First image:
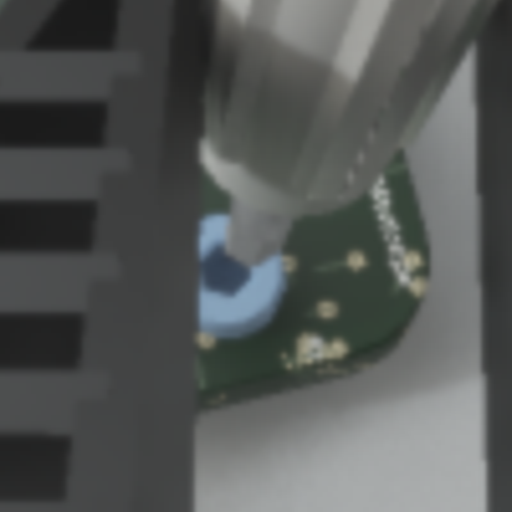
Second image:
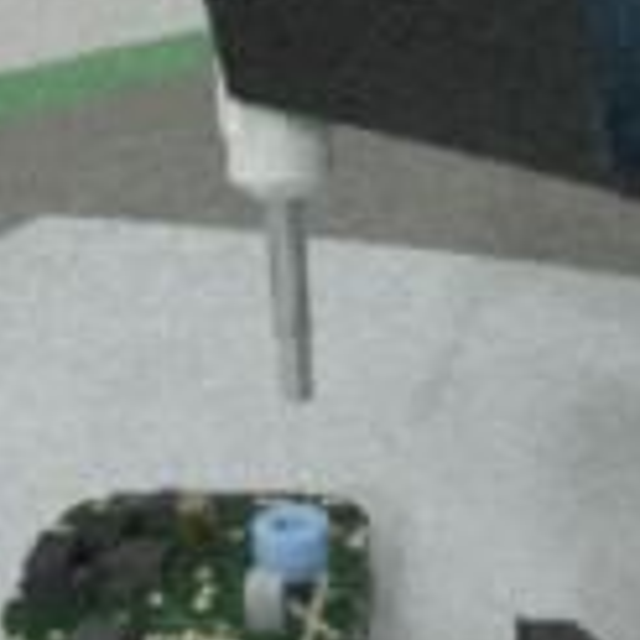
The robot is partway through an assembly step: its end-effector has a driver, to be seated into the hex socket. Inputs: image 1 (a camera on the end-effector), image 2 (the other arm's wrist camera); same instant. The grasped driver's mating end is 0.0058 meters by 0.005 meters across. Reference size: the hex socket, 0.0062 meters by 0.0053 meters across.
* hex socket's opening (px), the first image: (226, 269)
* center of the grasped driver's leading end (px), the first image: (252, 240)
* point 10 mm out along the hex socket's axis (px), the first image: (222, 248)
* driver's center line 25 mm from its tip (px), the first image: (279, 158)
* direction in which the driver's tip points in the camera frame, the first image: [-0.12, 0.35, 0.93]
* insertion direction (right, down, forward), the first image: [-0.01, 0.32, 0.95]
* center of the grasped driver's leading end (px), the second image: (297, 397)
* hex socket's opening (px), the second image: (290, 521)
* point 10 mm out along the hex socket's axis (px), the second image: (285, 468)
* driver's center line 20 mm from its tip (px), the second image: (289, 273)
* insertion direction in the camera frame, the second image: [0.07, 0.84, 0.53]
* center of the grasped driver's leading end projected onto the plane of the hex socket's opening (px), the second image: (308, 513)
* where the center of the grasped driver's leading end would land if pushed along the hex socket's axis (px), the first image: (256, 284)

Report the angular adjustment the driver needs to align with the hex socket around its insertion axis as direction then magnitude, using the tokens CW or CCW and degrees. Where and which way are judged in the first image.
CCW 15

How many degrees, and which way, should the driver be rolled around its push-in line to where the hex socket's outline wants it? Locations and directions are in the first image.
15° counterclockwise.

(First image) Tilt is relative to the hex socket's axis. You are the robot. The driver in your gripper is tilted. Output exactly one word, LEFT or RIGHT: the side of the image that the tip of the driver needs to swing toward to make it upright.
RIGHT

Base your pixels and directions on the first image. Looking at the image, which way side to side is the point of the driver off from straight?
Left

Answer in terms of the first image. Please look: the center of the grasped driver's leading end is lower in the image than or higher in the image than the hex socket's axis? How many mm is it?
2 mm lower

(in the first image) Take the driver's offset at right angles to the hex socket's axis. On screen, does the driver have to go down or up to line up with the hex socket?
Up

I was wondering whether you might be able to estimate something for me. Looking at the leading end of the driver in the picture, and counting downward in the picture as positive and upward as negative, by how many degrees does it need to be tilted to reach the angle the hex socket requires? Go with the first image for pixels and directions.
-2°

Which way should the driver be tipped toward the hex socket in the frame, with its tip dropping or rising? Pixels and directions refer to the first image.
rising
